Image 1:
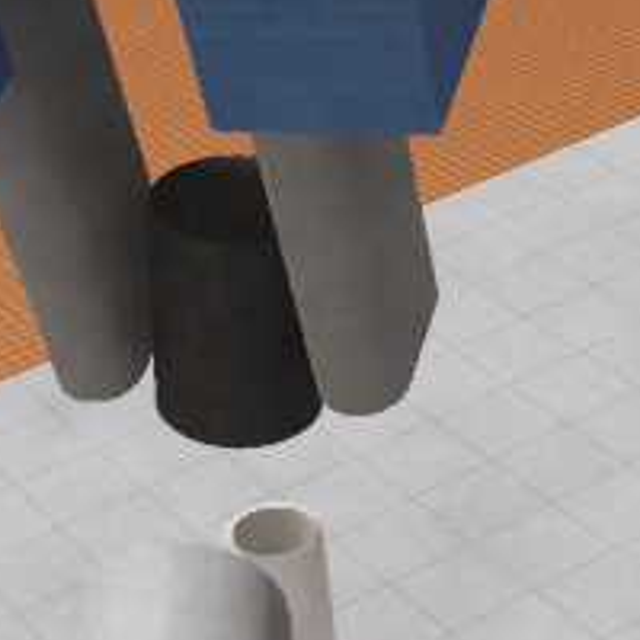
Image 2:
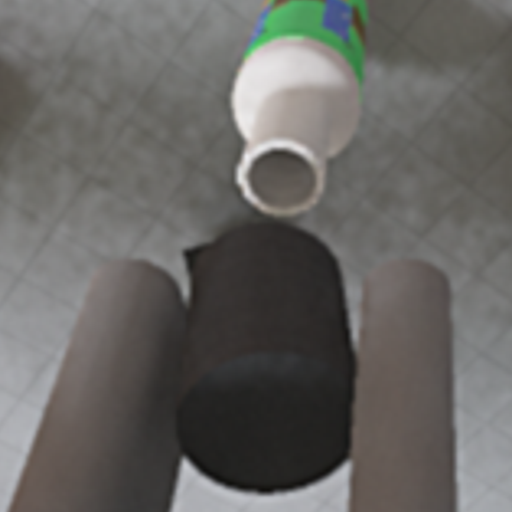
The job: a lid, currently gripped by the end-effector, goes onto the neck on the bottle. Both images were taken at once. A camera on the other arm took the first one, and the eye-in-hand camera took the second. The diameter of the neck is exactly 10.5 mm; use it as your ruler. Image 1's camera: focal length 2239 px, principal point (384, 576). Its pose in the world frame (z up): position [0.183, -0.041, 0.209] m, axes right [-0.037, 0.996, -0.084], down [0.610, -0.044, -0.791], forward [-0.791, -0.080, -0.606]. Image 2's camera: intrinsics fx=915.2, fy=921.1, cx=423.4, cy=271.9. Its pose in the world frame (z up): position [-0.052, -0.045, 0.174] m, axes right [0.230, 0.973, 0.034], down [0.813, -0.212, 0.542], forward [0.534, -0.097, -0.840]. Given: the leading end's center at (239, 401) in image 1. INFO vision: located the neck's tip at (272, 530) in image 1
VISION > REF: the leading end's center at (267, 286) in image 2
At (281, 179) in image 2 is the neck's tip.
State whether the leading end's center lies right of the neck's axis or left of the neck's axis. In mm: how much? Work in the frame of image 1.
left, 1.4 mm

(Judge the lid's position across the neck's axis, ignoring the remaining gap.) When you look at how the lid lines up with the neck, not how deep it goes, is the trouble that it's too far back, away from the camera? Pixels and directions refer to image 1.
No

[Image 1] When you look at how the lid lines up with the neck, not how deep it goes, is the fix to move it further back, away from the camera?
Yes

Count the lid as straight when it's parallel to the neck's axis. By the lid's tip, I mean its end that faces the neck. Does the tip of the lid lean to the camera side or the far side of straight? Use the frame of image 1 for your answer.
It leans to the far side, by 3°.

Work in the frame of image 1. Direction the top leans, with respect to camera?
Toward the camera.
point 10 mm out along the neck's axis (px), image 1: (261, 451)
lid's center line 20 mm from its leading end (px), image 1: (238, 224)
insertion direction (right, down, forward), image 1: [0.08, 0.79, 0.61]
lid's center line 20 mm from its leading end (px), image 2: (271, 407)
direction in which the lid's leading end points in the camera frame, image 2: [-0.16, -0.53, 0.83]
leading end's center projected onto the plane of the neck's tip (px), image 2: (283, 205)
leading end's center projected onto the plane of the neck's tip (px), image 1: (261, 551)
